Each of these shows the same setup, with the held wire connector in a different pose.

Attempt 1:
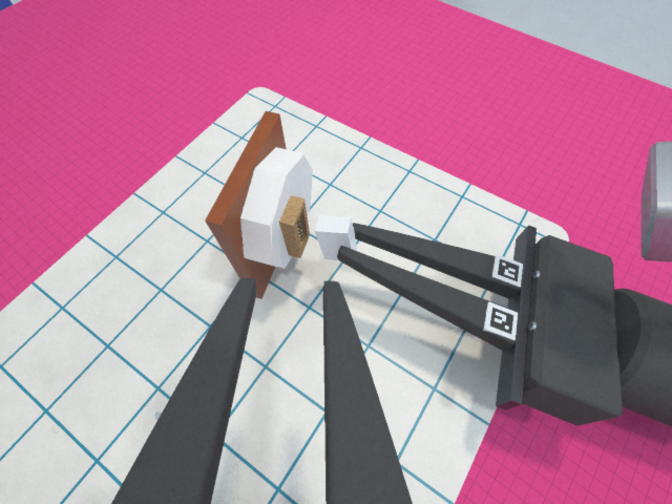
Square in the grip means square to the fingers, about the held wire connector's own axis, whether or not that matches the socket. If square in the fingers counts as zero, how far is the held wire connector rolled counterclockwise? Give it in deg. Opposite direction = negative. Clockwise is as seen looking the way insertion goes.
+6.9
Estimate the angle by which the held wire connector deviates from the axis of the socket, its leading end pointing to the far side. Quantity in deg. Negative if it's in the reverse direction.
+3.9
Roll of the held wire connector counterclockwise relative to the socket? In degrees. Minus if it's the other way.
-1.3
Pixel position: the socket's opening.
(302, 230)
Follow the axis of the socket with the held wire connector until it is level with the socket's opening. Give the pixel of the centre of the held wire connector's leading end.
(301, 233)
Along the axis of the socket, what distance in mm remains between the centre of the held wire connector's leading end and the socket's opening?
13 mm

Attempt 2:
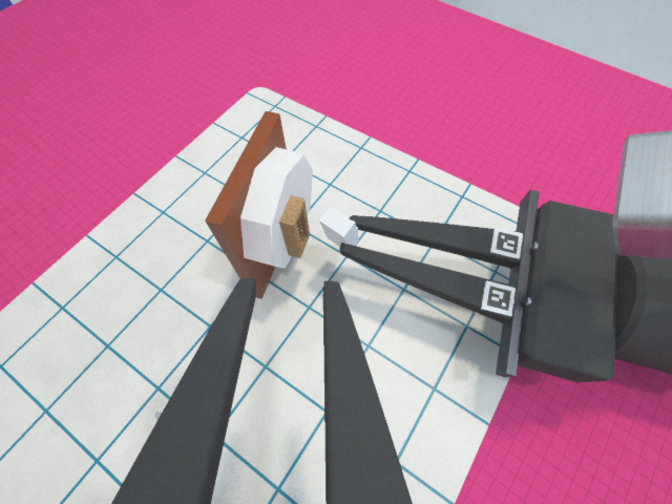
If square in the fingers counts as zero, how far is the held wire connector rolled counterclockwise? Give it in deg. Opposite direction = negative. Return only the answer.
+4.8
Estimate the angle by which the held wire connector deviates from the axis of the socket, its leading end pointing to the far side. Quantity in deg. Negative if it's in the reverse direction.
+9.6
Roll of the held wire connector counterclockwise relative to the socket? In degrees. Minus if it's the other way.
+12.3
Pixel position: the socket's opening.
(302, 230)
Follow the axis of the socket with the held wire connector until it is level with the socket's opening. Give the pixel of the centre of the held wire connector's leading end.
(311, 218)
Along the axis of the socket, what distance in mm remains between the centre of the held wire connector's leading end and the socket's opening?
12 mm

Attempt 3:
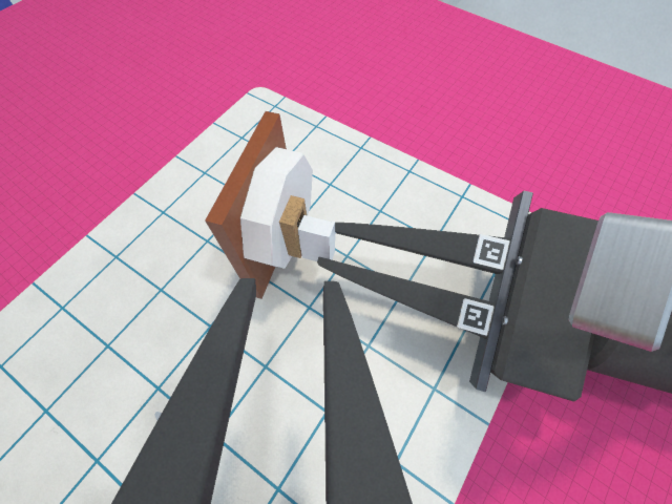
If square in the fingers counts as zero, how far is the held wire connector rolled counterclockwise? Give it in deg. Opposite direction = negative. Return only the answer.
-27.1
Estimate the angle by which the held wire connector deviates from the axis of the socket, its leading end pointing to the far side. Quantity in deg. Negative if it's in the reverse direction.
0.0
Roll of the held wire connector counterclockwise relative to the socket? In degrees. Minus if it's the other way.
-4.0
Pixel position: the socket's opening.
(302, 230)
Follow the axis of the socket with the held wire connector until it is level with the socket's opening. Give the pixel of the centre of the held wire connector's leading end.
(302, 237)
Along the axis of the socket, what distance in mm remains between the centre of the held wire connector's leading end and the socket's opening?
0 mm
